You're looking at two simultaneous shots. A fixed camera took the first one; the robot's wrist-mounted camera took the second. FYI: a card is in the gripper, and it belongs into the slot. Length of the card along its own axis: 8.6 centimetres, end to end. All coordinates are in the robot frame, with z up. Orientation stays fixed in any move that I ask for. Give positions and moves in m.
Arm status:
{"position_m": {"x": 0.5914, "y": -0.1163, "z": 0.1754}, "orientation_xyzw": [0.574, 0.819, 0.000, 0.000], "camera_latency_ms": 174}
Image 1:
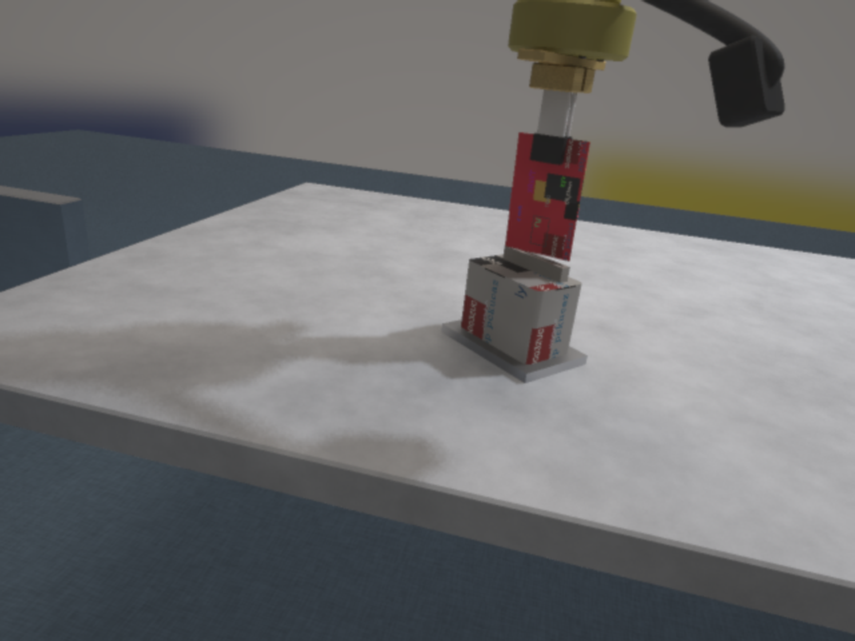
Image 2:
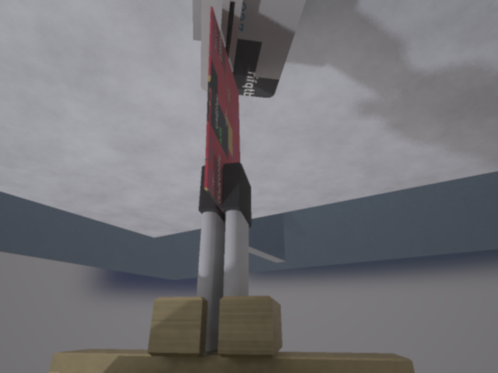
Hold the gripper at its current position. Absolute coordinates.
{"x": 0.5914, "y": -0.1163, "z": 0.1754}

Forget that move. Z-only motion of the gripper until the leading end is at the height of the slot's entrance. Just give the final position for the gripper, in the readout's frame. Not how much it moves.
{"x": 0.5914, "y": -0.1163, "z": 0.1738}
